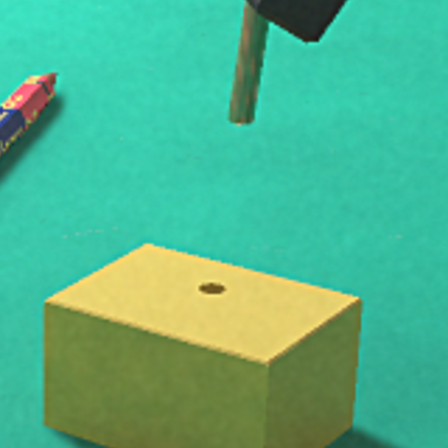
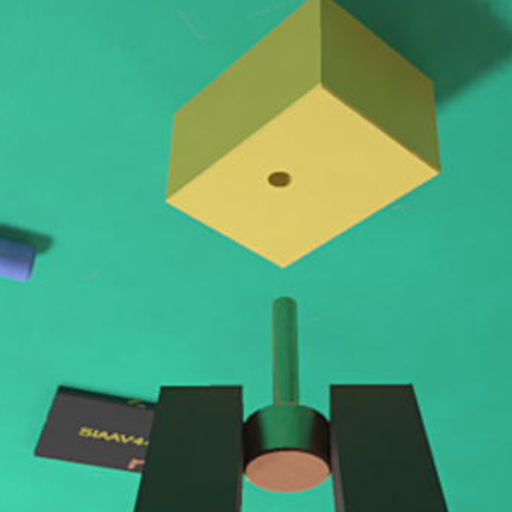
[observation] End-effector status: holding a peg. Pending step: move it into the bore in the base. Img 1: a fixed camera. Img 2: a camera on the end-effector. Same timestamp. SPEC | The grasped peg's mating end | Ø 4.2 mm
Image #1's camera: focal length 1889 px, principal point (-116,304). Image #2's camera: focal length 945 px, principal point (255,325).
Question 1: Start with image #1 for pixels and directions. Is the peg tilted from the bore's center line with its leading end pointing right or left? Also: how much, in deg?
6 deg left
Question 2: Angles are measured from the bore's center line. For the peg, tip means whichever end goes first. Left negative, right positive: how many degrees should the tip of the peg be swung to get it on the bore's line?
6°
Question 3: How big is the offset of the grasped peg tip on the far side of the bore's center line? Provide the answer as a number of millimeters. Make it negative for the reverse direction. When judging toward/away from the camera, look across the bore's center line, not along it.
-0.4
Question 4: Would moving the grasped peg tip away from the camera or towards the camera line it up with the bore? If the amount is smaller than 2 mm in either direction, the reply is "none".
none
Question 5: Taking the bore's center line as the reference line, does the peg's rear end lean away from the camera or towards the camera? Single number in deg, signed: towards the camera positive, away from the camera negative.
0
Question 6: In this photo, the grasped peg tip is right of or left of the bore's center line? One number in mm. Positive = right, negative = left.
3.2
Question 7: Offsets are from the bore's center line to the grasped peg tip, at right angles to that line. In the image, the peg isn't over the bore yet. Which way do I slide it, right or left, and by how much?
Left, 3.2 mm
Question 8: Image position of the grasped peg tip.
(240,121)
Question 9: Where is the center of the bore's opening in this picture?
(212,288)
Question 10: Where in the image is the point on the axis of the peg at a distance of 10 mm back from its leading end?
(249,61)
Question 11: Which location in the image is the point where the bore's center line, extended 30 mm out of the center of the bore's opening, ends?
(220,117)
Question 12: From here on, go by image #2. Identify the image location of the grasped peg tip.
(284,303)
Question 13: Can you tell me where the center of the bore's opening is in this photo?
(279,179)
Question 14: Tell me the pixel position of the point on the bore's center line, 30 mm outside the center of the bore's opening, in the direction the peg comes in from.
(277,315)
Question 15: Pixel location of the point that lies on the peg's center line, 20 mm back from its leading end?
(286,405)
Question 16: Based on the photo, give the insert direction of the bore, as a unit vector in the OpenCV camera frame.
[0.03, -0.85, 0.53]
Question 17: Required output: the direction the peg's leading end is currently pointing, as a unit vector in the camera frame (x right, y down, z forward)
[0.00, -0.79, 0.61]
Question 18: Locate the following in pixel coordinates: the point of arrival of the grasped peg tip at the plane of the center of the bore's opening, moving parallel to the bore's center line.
(286,168)
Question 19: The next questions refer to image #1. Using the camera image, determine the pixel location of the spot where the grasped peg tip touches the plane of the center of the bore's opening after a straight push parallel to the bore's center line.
(231,290)
